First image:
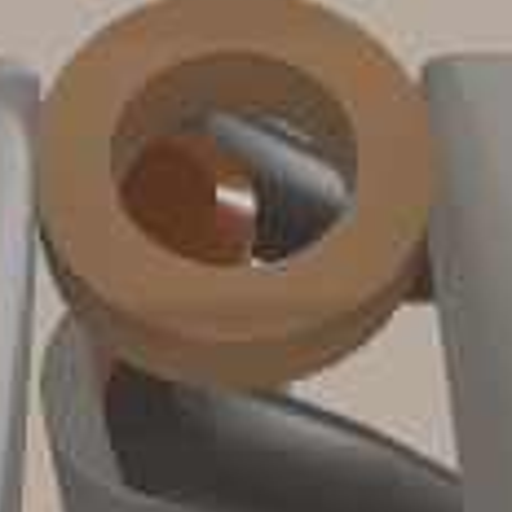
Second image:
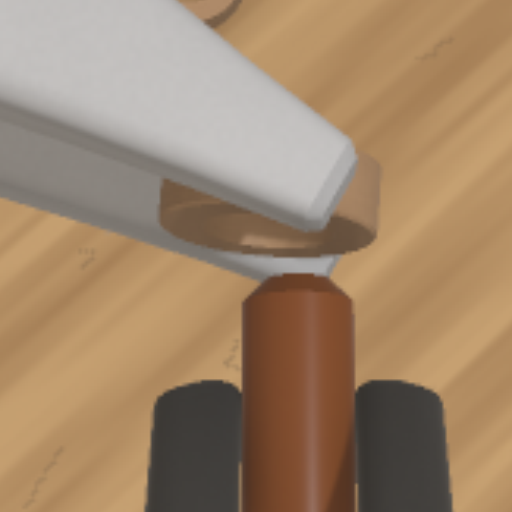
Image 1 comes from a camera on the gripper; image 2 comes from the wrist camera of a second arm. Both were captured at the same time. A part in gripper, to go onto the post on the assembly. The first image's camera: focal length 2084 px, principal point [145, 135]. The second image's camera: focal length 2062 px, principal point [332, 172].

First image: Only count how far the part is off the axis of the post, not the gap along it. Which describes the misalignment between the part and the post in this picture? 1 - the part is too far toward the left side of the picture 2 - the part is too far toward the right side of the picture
2

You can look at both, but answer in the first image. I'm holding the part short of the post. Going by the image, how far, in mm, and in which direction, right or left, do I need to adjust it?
4 mm, left

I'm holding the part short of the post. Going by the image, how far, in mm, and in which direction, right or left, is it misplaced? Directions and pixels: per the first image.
4 mm, right

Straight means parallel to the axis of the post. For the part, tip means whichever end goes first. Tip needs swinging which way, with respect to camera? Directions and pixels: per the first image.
Away from the camera.

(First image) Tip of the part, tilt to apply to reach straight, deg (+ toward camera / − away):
-4°

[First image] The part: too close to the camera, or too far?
Too close

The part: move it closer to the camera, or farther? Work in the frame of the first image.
Farther

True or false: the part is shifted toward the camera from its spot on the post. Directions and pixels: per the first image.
True
